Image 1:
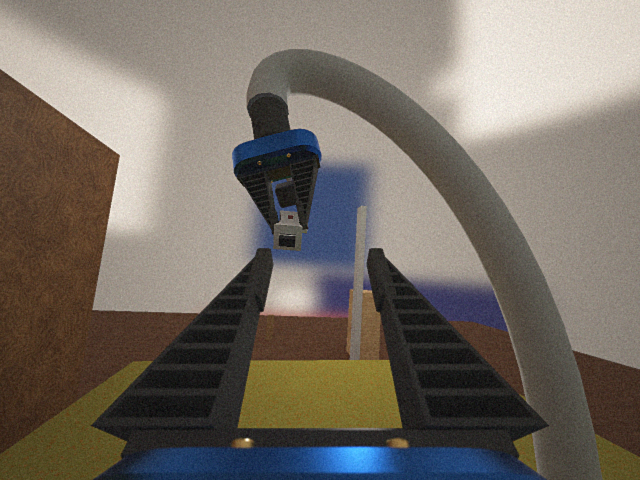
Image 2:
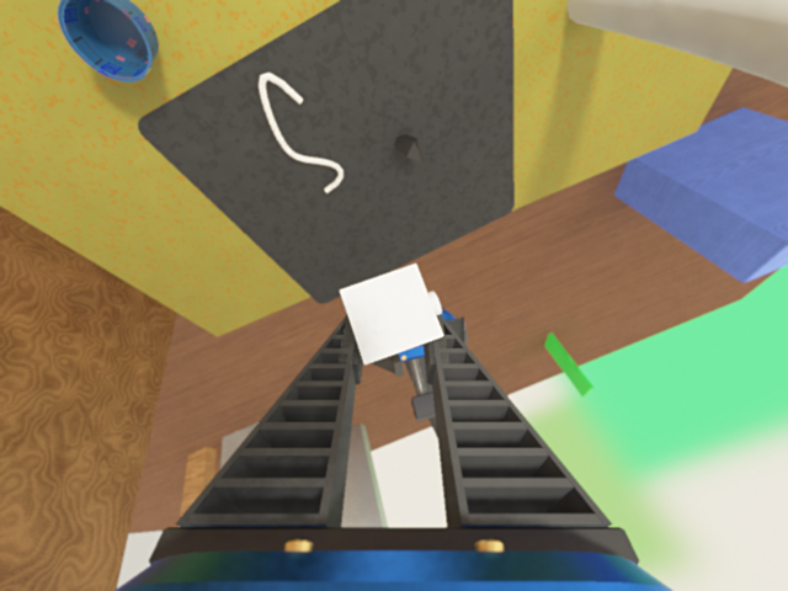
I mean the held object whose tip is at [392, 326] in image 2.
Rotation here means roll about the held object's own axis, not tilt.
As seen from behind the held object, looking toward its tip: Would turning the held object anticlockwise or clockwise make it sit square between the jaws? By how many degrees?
clockwise, 20°
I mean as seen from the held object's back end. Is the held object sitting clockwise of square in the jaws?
no
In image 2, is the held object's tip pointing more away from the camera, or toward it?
away
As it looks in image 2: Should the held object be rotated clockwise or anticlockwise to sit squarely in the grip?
clockwise
